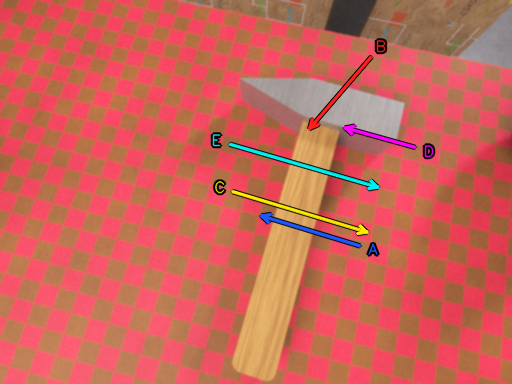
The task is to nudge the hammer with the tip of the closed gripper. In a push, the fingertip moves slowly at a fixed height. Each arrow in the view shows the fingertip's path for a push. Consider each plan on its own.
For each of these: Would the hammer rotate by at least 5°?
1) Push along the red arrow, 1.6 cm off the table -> Yes
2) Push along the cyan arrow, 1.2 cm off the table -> Yes
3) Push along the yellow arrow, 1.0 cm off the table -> Yes
